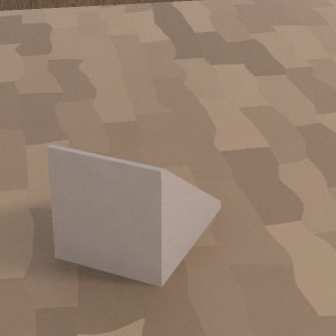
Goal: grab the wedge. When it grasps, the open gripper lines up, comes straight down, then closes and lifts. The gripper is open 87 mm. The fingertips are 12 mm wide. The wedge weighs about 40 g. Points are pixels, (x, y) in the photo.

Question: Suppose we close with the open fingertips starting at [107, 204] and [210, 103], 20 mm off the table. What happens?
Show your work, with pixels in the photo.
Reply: Way in: a finger hits the wedge at [98, 155].
Answer: A finger hits the wedge on the way in.
